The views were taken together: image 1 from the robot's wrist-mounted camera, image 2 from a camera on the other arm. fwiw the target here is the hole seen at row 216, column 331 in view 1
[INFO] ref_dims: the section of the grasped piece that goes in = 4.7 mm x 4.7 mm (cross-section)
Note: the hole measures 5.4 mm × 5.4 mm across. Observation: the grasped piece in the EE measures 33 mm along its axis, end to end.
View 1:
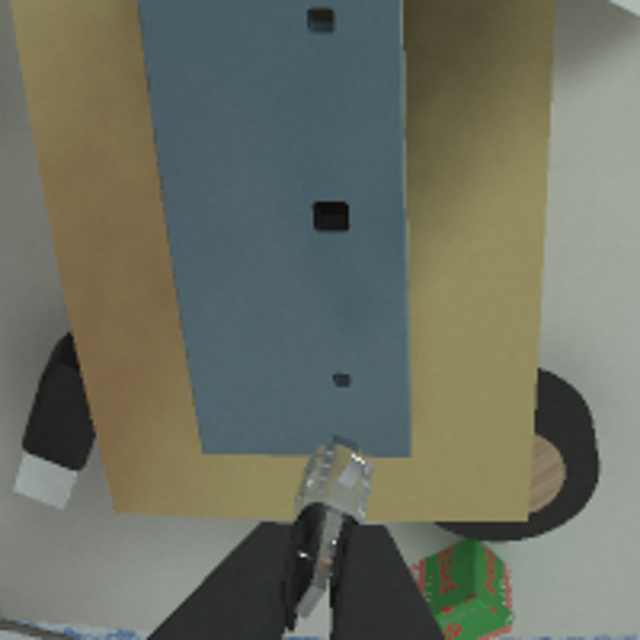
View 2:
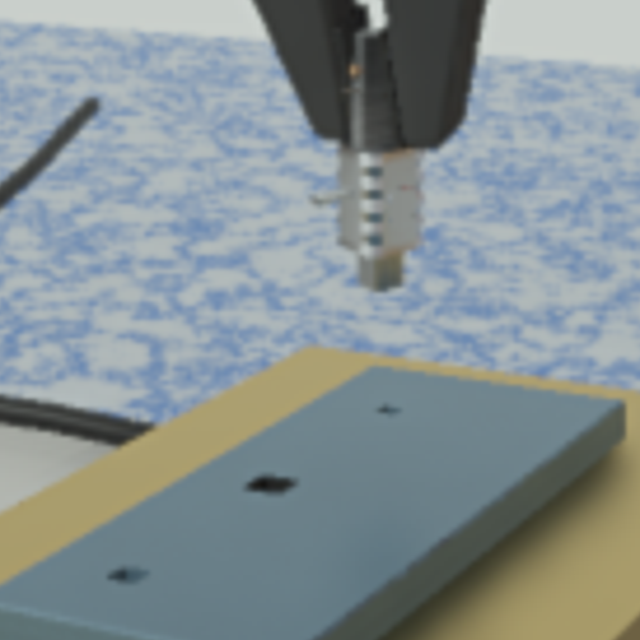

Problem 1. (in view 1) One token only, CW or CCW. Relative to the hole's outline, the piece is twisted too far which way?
CW
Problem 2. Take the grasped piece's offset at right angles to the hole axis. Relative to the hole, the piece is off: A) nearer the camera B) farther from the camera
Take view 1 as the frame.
B
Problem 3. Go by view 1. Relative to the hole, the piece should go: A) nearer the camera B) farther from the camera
A
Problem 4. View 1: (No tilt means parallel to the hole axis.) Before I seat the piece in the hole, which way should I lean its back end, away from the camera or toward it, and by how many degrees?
Away from the camera, by 5 degrees.
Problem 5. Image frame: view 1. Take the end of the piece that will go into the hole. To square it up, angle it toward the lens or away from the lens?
Toward the lens
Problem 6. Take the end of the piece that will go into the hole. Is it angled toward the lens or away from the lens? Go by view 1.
Away from the lens
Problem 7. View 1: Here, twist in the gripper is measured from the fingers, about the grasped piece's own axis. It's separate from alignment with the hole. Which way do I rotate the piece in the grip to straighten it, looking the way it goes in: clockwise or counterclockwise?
counterclockwise
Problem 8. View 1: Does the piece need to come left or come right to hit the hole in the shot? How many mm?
Left, 7 mm
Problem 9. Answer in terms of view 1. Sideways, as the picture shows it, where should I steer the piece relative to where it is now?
Further left
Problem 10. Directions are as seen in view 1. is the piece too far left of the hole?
no
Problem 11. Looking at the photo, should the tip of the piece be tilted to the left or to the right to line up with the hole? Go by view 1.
To the left.
